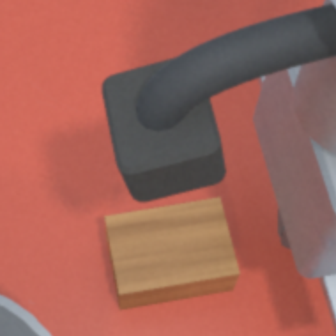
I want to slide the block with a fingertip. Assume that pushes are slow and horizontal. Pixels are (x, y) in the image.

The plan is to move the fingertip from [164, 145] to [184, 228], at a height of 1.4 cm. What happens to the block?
It slides, and turns clockwise by about 15° (seen from above).

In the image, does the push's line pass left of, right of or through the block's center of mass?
Right of it
